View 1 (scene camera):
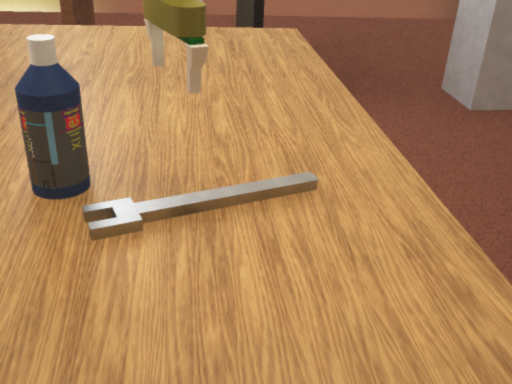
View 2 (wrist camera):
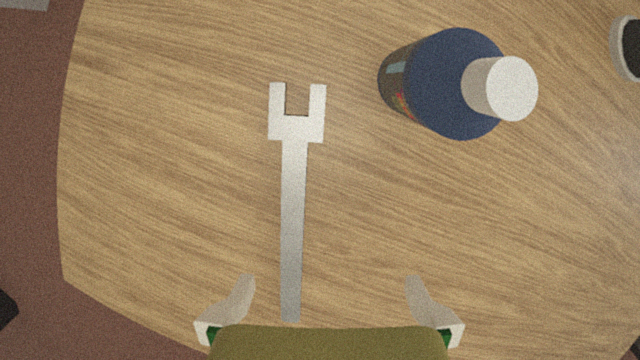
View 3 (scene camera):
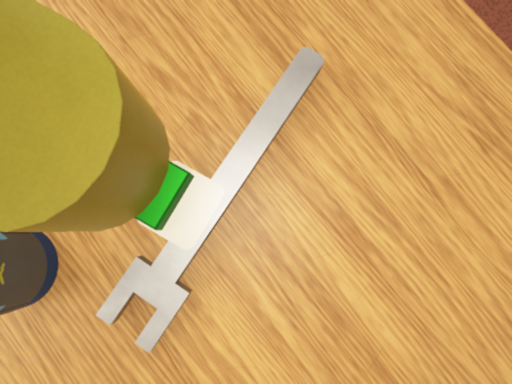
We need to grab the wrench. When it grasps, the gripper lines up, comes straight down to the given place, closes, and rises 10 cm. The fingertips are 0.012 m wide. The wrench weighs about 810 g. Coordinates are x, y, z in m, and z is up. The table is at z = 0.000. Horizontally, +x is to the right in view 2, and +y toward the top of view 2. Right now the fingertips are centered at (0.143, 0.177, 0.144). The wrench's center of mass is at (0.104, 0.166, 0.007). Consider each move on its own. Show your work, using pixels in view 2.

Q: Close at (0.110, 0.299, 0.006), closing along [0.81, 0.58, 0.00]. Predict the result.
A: Open fingertips: (256, 105) and (337, 47)
Their height above the table: 0.006 m
Way in: clear.
The fingers overlap it by 0.008 m from their tips.
They meet a corner or a slope.
That's too steep for friction to hold.
Answer: It slips out as the fingers close.

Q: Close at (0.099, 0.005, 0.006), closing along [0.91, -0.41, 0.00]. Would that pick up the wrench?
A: Open fingertips: (260, 309) and (327, 333)
Their height above the table: 0.006 m
Way in: clear.
The fingers overlap it by 0.008 m from their tips.
They only catch its edge, so the first finger pushes it aside.
Answer: No.
